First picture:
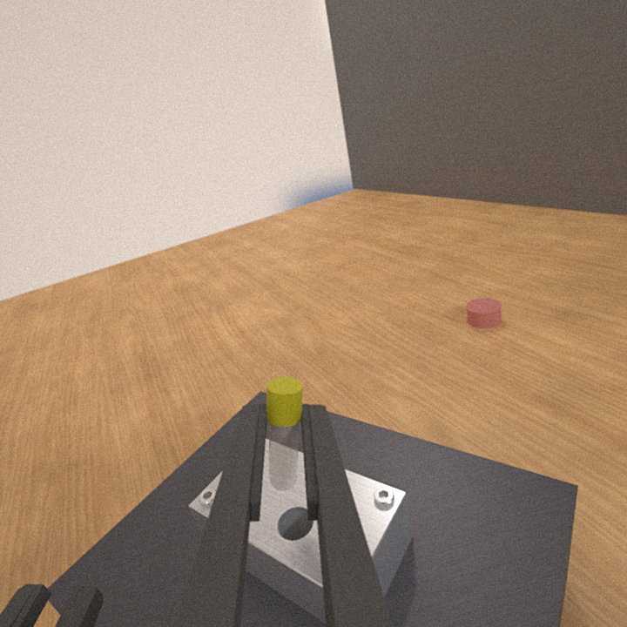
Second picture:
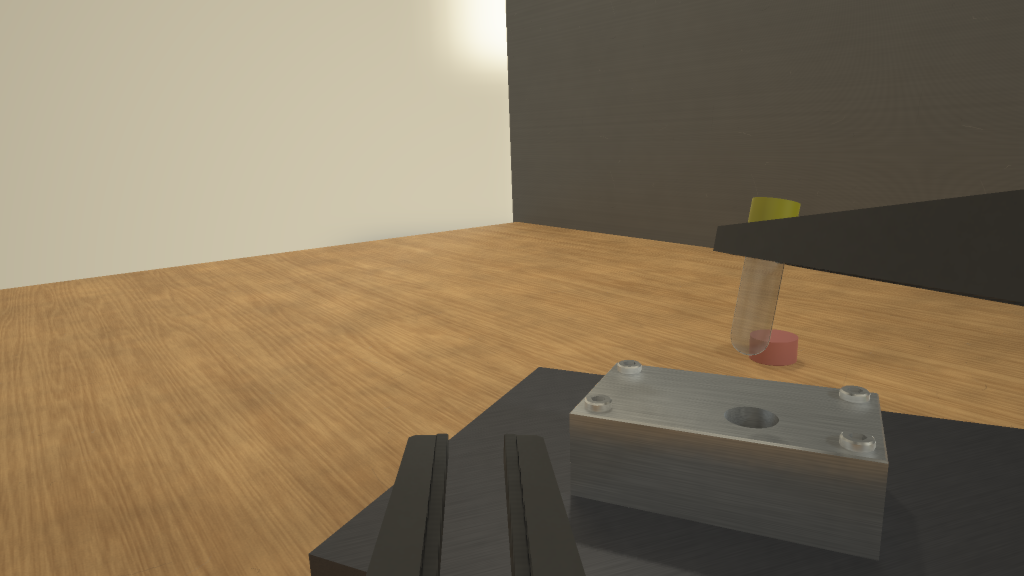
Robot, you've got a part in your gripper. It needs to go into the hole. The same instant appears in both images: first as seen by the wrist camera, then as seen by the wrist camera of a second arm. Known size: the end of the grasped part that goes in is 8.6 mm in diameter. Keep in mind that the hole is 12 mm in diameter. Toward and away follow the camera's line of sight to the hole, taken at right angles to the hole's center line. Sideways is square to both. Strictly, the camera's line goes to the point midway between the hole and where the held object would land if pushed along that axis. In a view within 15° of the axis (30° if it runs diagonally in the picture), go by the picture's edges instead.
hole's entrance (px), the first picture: (295, 523)
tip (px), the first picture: (282, 486)
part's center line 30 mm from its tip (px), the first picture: (284, 402)
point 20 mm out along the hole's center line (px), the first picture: (281, 479)
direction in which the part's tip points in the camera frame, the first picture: [-0.03, 0.95, 0.31]
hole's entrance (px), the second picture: (751, 417)
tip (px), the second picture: (746, 354)
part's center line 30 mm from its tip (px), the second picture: (771, 225)
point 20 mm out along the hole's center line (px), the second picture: (755, 334)
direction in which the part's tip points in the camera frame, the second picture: [-0.17, 0.98, 0.05]
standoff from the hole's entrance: 15 mm
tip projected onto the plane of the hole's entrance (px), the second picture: (743, 414)
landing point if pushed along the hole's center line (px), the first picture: (293, 518)
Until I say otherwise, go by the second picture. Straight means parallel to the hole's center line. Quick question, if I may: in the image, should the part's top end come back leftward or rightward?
It should come back 8° leftward.
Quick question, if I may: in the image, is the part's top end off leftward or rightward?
It is off 8° rightward.
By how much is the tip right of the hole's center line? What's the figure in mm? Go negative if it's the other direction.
-2
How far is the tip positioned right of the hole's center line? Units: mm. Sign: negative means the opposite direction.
-2
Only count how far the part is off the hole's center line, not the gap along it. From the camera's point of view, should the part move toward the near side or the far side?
Toward the near side.
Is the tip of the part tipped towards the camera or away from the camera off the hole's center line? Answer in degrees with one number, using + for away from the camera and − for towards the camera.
-14
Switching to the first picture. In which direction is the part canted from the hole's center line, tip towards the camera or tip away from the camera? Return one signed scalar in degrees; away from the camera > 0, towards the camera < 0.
-4
